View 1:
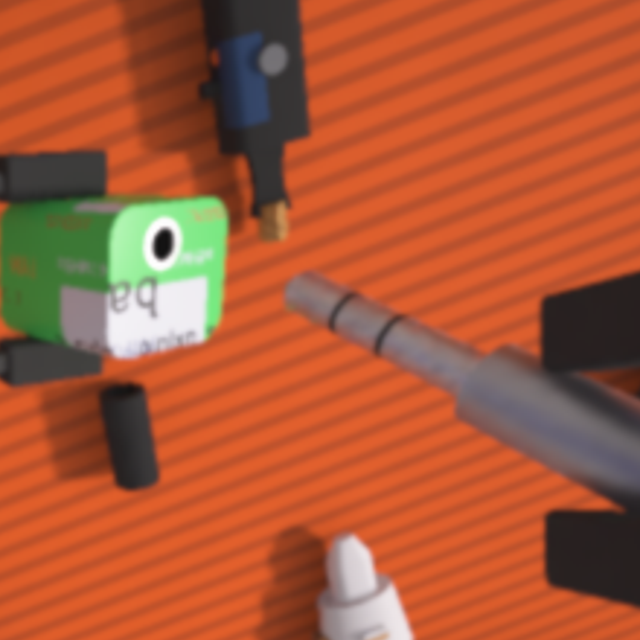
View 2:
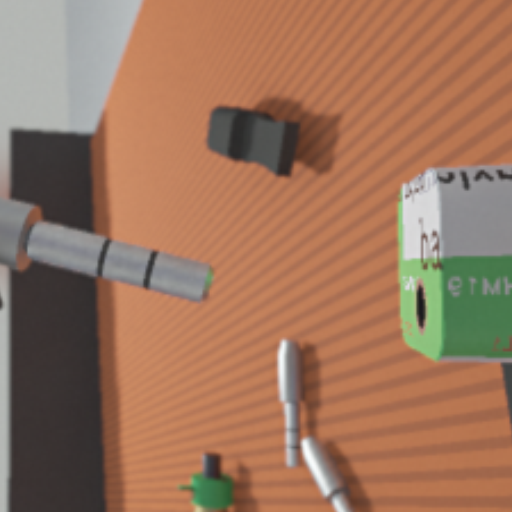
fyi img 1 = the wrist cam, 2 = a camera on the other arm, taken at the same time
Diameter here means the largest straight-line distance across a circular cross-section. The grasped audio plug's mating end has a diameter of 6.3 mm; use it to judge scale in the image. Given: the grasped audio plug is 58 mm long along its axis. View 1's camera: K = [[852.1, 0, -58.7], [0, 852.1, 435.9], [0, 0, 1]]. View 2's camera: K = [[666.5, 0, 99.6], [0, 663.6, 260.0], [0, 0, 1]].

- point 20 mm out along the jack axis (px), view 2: (281, 307)

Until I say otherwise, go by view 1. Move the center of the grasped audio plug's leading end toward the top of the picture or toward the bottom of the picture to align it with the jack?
up
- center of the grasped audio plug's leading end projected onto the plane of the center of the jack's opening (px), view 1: (142, 268)

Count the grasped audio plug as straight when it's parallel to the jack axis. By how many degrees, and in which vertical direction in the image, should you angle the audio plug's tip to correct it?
16° down

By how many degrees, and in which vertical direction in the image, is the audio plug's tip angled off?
16° up
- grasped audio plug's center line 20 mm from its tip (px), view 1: (414, 347)
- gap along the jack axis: 30.4 mm
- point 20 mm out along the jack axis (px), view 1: (258, 253)
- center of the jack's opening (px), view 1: (163, 244)
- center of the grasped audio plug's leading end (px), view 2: (211, 285)
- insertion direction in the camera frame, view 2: [0.97, -0.02, -0.25]

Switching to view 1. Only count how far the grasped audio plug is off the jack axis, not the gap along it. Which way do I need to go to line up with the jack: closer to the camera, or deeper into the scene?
Deeper into the scene.

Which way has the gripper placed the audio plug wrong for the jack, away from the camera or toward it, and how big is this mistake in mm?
Toward the camera, 4.1 mm.
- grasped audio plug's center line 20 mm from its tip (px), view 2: (87, 253)
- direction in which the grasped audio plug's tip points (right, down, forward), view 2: [0.95, 0.25, -0.19]
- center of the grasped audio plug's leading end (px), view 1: (295, 287)
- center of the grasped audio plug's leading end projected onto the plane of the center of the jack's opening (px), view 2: (427, 282)
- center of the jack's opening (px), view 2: (421, 306)

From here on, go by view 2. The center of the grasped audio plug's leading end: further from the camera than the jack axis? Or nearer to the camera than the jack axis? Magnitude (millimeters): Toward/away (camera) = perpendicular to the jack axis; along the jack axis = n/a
nearer, 5.0 mm
